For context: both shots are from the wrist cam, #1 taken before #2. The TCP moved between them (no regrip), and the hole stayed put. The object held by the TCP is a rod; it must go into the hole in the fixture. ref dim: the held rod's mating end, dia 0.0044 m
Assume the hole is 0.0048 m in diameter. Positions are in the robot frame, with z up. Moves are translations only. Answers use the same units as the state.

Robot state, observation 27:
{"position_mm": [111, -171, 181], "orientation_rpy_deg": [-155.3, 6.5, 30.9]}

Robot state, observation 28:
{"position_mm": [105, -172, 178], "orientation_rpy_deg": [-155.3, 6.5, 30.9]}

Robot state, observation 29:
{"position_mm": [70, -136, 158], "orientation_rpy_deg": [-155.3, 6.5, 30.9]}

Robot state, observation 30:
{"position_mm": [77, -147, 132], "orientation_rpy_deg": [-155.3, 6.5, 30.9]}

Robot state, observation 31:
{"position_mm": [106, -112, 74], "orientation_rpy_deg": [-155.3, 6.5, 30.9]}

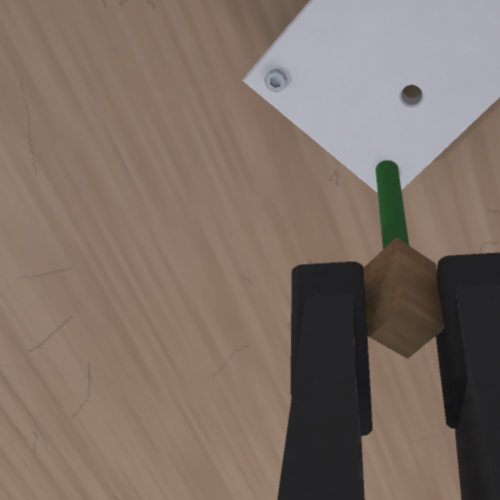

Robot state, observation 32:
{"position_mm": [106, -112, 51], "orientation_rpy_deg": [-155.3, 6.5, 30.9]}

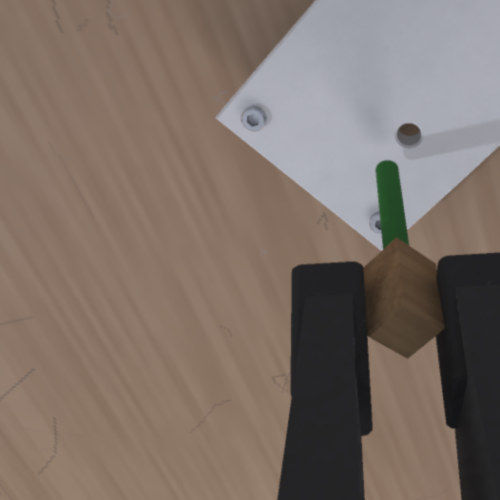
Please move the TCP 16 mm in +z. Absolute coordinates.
[106, -112, 67]
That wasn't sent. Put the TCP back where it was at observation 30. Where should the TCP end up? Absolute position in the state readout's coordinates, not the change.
[77, -147, 132]
